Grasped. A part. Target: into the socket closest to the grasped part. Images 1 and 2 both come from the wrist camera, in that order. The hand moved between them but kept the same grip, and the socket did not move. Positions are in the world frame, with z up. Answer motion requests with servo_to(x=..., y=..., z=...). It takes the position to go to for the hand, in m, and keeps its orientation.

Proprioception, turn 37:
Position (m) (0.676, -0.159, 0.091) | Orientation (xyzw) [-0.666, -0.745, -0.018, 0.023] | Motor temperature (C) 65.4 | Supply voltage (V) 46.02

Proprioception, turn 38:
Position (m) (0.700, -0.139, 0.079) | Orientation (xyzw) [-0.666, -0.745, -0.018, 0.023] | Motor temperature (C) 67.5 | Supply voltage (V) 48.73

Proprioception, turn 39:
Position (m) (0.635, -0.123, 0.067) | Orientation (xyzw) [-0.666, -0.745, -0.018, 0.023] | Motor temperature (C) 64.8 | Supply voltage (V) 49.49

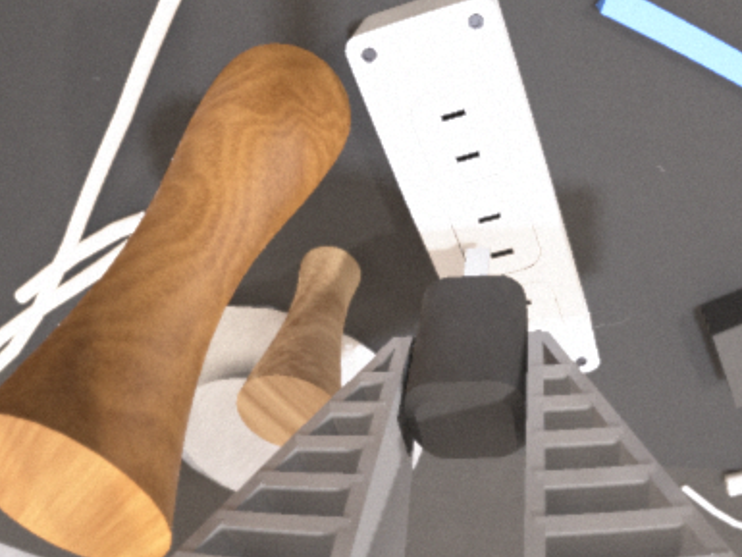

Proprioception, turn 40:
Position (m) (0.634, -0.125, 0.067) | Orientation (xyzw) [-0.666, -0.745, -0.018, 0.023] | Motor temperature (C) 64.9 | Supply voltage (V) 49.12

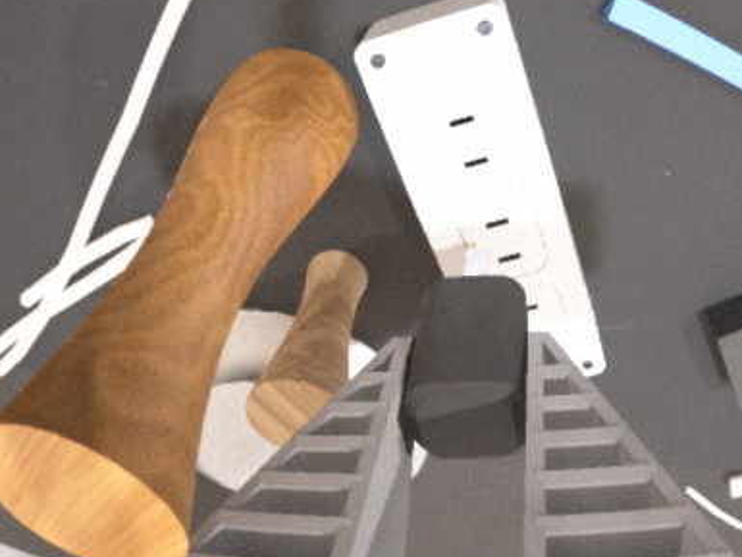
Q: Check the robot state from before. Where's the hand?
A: (0.634, -0.125, 0.067)
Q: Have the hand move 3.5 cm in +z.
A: servo_to(x=0.634, y=-0.125, z=0.102)
